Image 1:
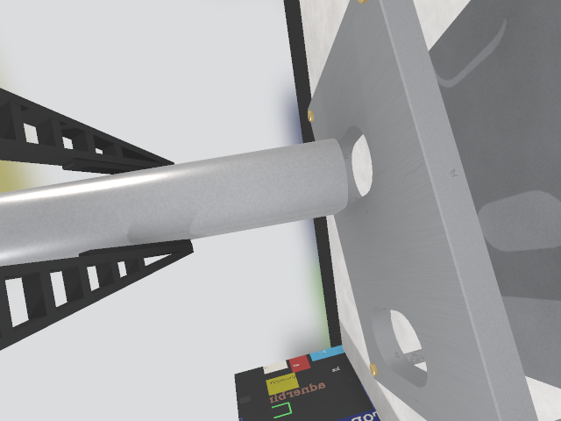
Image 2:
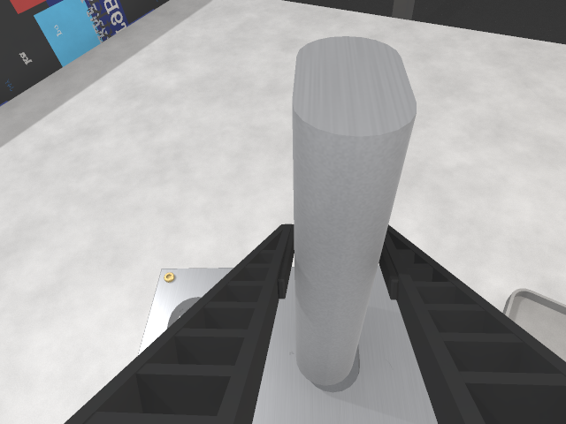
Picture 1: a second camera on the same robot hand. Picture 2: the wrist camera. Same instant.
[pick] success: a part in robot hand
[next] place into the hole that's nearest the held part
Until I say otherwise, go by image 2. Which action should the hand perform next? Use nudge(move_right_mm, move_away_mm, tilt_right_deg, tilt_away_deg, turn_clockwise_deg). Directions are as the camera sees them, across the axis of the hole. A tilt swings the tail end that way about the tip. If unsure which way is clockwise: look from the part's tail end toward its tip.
nudge(2.7, 0.1, -2, -5, -2)
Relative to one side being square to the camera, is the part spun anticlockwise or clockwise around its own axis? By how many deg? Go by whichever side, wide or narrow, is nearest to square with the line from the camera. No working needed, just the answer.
anticlockwise, 6°
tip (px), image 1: (333, 179)
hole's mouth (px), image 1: (349, 168)
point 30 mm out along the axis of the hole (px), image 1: (265, 185)
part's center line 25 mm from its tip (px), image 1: (262, 191)
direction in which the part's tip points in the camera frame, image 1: [0.98, -0.17, 0.06]
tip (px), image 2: (324, 333)
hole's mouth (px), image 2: (330, 340)
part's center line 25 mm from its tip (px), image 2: (327, 301)
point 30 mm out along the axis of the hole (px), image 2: (332, 308)
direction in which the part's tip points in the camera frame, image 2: [0.01, 0.69, 0.72]
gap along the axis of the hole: 7 mm
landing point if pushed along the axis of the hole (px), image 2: (324, 339)
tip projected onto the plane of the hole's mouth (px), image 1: (351, 175)
